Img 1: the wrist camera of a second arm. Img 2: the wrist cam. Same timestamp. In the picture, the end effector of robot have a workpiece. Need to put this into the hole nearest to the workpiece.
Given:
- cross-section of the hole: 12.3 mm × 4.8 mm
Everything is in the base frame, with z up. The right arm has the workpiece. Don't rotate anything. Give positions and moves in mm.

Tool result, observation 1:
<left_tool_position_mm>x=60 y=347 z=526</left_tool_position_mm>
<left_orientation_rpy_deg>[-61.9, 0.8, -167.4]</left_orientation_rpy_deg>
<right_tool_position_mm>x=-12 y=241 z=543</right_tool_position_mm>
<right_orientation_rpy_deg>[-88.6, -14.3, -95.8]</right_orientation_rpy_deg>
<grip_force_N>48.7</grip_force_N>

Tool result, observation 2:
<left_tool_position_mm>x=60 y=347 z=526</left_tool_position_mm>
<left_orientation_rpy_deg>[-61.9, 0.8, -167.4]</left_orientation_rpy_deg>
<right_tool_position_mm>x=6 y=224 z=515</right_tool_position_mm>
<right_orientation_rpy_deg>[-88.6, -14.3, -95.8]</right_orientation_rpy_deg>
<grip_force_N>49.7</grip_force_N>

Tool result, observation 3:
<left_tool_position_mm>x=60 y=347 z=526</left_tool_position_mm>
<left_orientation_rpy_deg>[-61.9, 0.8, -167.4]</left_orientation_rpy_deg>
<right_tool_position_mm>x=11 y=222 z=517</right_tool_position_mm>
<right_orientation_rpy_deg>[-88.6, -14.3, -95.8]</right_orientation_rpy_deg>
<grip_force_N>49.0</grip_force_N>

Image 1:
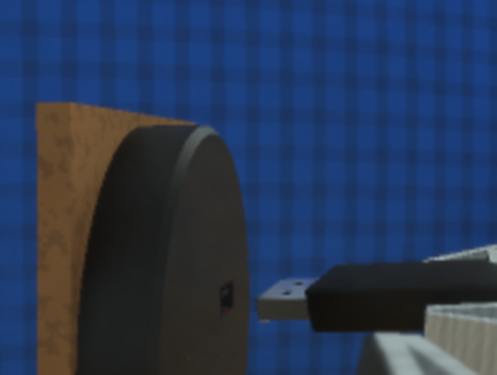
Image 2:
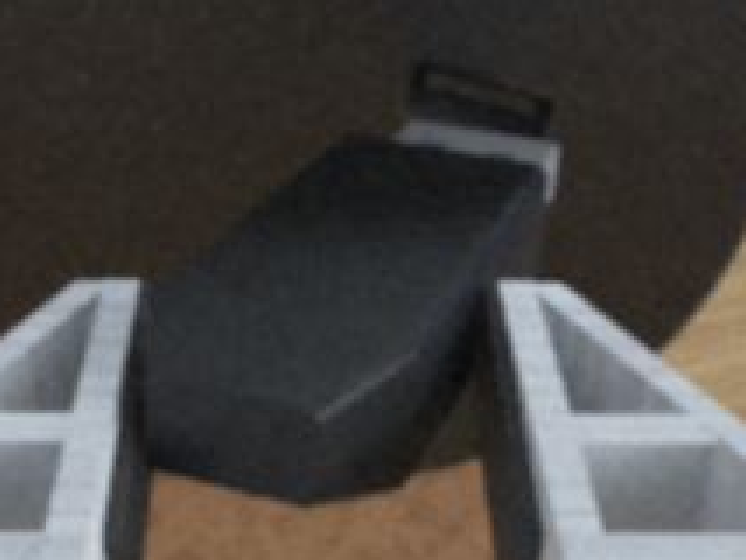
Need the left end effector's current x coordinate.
60 mm
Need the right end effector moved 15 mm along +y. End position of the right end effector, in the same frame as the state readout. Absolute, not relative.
x=11 y=237 z=517
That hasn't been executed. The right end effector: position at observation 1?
x=-12 y=241 z=543
